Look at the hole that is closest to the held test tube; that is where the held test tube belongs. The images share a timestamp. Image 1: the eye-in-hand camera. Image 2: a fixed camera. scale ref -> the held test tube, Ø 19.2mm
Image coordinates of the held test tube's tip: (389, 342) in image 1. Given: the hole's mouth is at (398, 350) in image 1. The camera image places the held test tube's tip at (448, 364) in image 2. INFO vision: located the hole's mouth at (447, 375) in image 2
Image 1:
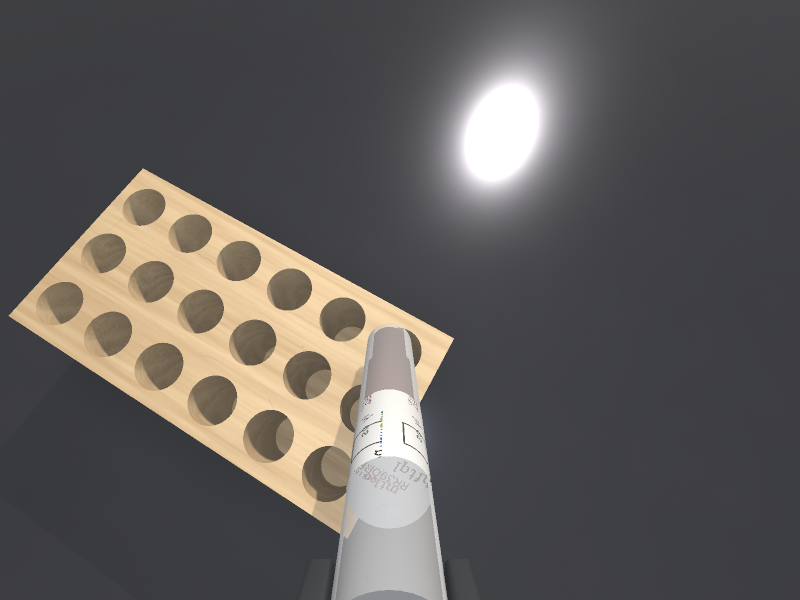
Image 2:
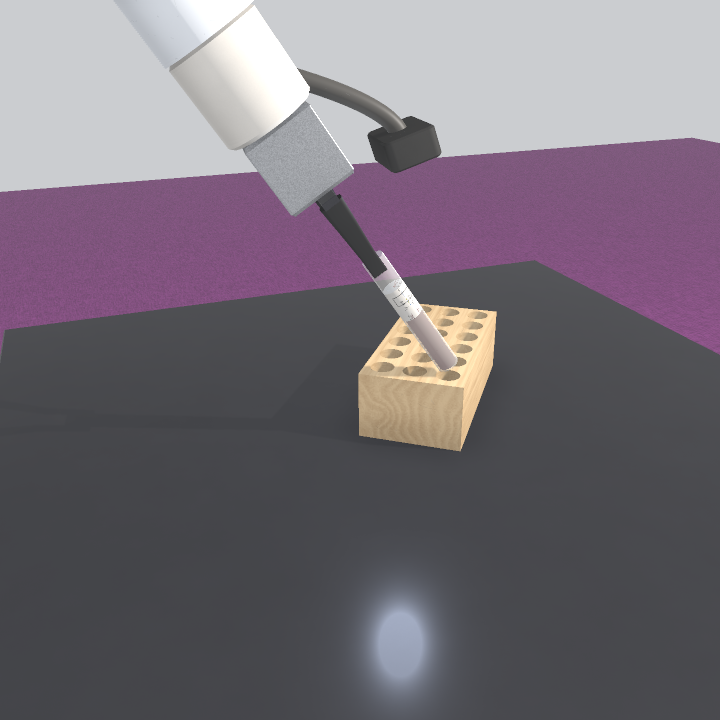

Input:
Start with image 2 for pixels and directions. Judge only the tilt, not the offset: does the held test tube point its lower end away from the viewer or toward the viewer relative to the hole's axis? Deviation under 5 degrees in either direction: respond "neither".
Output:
away
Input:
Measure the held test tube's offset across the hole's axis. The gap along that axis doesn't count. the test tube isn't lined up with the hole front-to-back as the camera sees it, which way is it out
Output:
back, away from the camera
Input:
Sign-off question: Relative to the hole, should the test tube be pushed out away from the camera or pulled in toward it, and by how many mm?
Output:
In toward the camera, 4 mm
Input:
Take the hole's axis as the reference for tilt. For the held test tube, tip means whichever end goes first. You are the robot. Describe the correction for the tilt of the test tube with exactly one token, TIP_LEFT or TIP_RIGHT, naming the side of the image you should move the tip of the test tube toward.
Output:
TIP_LEFT
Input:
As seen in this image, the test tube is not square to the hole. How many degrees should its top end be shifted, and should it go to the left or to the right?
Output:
32 degrees, to the right
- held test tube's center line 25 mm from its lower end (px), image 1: (389, 366)
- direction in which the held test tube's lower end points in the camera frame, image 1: [0.00, -0.26, 0.96]
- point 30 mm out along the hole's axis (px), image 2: (449, 344)
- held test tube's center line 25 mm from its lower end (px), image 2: (434, 344)
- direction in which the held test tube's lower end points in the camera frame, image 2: [0.56, 0.70, 0.44]
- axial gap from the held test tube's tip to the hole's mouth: 8 mm
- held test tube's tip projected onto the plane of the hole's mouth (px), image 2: (448, 373)
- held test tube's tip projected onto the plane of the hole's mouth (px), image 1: (389, 346)
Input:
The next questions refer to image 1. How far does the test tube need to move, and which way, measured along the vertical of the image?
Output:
2 mm toward the bottom
